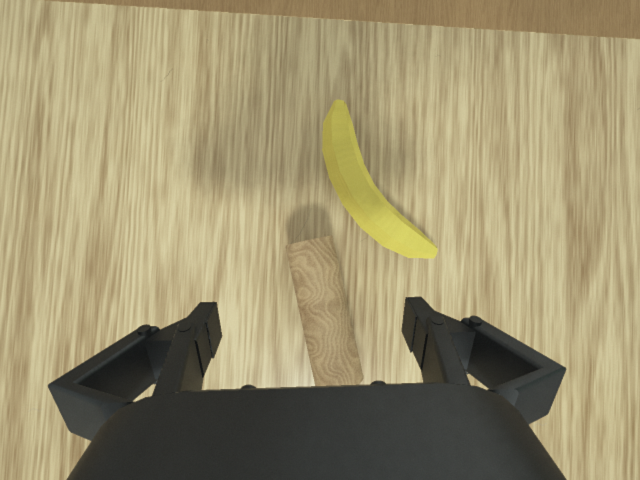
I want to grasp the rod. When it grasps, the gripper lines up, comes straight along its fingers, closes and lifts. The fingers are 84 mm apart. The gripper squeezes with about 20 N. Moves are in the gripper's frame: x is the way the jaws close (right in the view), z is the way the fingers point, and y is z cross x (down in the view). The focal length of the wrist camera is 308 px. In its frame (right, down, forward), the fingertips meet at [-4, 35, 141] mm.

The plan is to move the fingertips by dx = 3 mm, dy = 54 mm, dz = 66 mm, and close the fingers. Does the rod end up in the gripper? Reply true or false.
true
